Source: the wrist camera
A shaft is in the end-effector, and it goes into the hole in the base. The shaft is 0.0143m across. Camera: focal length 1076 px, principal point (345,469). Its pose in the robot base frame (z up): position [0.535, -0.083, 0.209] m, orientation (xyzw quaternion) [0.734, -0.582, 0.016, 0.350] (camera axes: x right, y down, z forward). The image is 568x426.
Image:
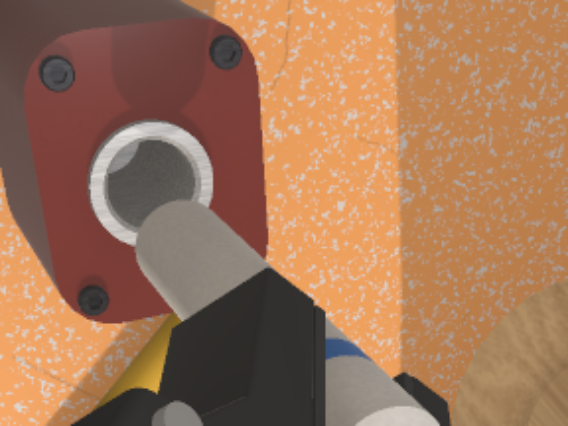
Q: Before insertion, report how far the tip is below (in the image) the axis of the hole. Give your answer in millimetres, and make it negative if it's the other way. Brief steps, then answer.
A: Tip at (177,242), hole at (153,186)
Gap along the axis ≈ 12.9 mm
Pushed straight in, it lands at (153,215)
Its miss has a component of 28.6 px toward the bottom of the picture
Scale that way ≈ 5.99 px/mm
Offset = 28.6 / 5.99 = 4.8 mm
Final answer: 4.8
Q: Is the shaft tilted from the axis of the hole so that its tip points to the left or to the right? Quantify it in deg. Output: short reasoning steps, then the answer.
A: Tip at (177,242)
50 mm back along its center line: (307,382)
If it were straight, that would be at (307,382)
The difference has a component of 0.0 px to the right
At about 7.8 px/mm, that's 0.0 / 7.8 = 0.0 mm
Its rear end leans asin(0.0 / 50) = 0° that way
Final answer: 0 deg
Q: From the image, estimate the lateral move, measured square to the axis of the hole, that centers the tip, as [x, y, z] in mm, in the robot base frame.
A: [4.7, 1.2, 0.0]
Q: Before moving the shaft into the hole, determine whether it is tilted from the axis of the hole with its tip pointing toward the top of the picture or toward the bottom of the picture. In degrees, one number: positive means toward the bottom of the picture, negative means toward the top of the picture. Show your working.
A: Tip at (177,242)
50 mm back along its center line: (307,382)
If it were straight, that would be at (307,382)
The difference has a component of 0.0 px toward the top of the picture
At about 7.32 px/mm, that's 0.0 / 7.32 = 0.0 mm
Its rear end leans asin(0.0 / 50) = 0° that way
Final answer: 0
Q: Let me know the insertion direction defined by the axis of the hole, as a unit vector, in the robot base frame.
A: [0.00, 0.00, -1.00]
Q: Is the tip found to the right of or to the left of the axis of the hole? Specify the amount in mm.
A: 0.5 mm left
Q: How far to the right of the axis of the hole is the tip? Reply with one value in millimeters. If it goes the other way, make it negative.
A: -0.5
